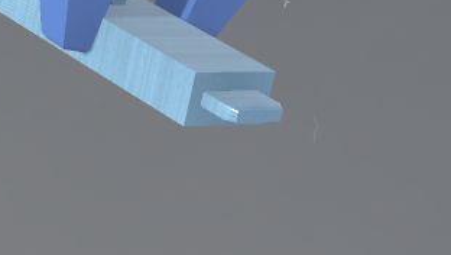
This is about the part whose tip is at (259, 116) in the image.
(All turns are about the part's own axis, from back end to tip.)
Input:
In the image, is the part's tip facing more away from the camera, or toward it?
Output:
Toward
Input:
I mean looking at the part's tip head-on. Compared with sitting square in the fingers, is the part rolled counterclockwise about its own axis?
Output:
Yes
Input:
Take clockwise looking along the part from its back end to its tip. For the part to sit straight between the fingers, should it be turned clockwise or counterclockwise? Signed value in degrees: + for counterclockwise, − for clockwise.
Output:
8
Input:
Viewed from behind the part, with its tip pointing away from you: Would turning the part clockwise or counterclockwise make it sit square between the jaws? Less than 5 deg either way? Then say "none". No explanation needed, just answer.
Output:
Counterclockwise
